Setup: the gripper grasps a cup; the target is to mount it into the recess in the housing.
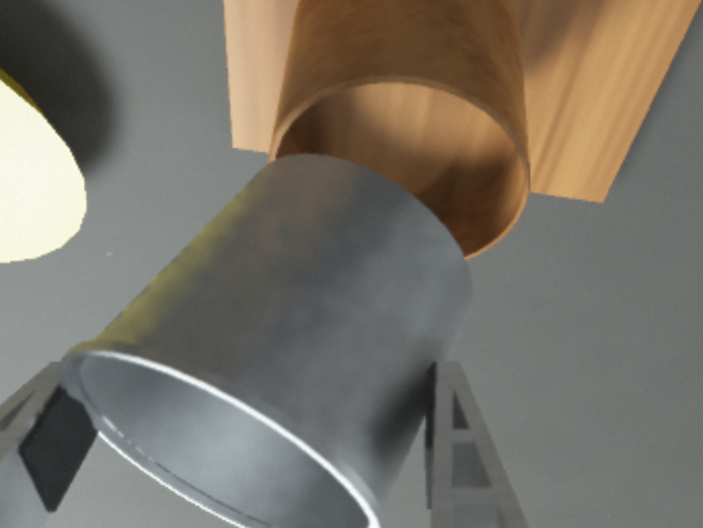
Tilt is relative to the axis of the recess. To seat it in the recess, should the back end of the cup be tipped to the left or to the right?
right

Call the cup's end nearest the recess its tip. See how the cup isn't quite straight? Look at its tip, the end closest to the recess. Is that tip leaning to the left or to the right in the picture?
Right

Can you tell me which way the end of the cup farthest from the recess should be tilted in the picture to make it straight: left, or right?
Right

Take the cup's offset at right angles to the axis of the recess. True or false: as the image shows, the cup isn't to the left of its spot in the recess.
False

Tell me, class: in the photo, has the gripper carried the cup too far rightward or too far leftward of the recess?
It has carried it too far leftward.
